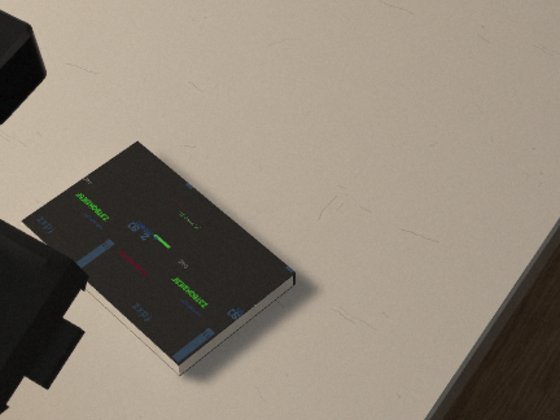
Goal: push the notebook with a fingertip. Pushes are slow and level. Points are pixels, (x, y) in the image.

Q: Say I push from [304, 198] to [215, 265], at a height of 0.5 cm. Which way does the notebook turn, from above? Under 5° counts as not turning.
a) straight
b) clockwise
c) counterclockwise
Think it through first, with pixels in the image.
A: In the image, it goes mostly left.
The center of mass is at [157, 252].
The push's line passes below the center of mass.
Pushing left, below the center of mass, turns it clockwise.
Answer: b
